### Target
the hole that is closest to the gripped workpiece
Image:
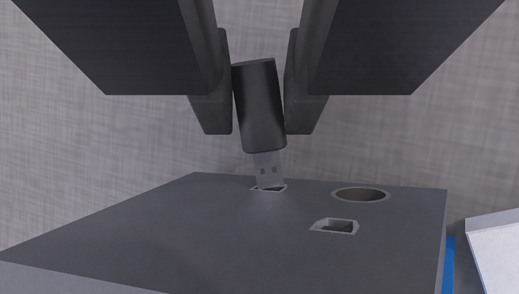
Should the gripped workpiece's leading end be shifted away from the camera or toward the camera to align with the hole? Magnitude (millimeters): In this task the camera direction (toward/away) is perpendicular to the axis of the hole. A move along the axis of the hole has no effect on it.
toward, 0.1 mm
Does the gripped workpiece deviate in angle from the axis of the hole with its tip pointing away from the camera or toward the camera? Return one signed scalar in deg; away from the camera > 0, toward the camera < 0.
6
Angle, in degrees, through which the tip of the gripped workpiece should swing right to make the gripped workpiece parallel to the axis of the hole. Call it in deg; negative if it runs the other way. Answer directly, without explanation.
-7
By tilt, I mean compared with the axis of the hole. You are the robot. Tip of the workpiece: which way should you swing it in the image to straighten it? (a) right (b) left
b
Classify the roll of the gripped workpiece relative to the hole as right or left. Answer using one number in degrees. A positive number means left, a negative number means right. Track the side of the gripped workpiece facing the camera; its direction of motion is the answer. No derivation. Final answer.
-24
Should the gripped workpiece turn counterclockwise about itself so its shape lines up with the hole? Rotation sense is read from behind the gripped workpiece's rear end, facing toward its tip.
no
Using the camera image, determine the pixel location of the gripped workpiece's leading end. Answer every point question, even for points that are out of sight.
(270, 184)
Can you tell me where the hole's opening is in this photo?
(270, 187)
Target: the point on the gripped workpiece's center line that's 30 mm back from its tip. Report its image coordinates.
(256, 88)
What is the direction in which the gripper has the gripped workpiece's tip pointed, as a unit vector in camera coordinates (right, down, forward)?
[0.15, 0.96, 0.26]
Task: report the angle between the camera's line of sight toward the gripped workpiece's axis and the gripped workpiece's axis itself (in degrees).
70°
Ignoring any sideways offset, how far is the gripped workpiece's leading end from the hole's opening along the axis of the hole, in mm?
0.9 mm
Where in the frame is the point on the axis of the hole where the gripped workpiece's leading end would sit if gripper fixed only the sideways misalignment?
(270, 184)
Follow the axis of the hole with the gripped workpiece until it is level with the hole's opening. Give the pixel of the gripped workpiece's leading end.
(270, 187)
